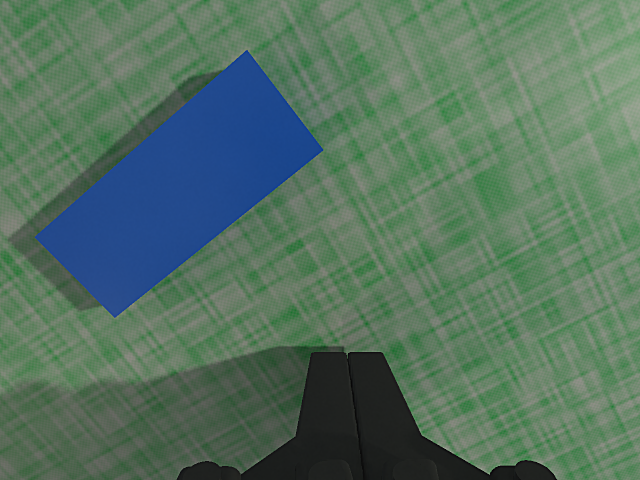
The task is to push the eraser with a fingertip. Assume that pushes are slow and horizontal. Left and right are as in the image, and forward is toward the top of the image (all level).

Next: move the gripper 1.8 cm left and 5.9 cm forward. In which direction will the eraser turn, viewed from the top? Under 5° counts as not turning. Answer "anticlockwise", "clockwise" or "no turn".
anticlockwise
